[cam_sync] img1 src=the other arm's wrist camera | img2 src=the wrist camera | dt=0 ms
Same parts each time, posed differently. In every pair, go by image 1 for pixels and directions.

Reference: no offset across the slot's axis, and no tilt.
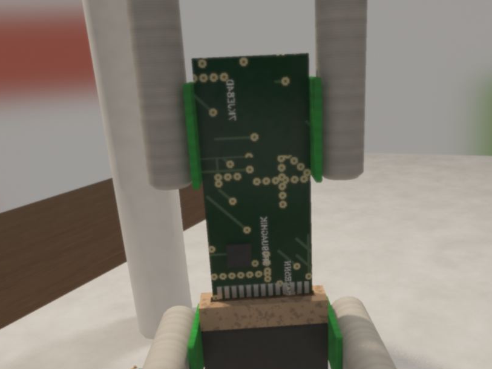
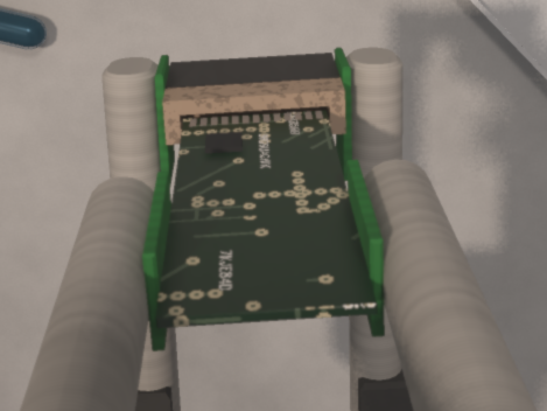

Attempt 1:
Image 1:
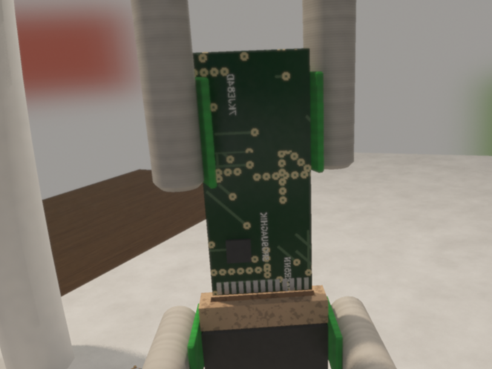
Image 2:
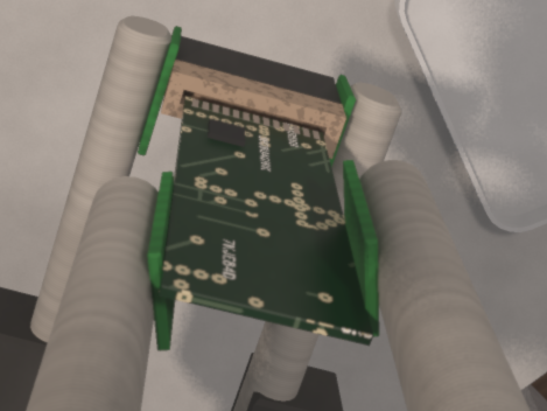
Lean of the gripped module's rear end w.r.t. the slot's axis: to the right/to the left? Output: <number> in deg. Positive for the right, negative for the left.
0
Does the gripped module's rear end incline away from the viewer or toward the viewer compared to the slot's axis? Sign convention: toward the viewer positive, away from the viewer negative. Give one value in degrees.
0
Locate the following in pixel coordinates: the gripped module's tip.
(262, 291)
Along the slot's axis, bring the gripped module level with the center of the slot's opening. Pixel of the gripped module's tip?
(262, 296)
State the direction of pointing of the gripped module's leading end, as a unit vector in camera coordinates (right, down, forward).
[0.04, 0.95, 0.31]
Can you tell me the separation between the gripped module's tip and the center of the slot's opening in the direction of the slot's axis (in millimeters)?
1
